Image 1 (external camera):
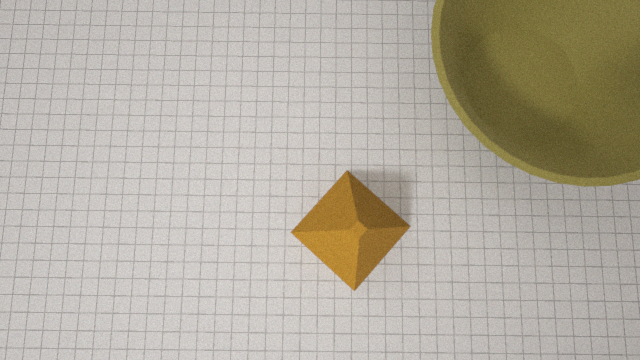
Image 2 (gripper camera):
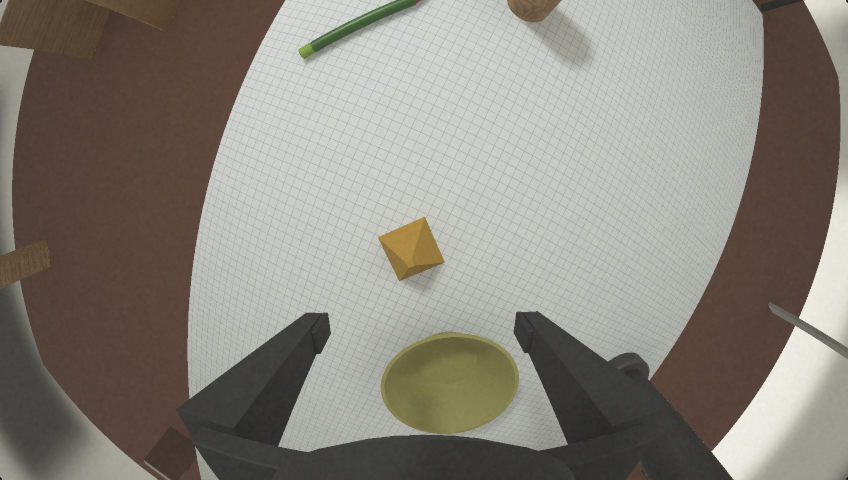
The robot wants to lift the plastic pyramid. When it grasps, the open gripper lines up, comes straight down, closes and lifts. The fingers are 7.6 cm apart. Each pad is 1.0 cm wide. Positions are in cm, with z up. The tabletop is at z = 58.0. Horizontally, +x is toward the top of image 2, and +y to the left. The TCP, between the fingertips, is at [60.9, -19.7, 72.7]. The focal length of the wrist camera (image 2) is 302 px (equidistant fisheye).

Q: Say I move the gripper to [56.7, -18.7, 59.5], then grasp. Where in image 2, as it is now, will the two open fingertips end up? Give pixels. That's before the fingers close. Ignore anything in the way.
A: [366, 290] and [454, 290]

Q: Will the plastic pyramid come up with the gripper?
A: No.
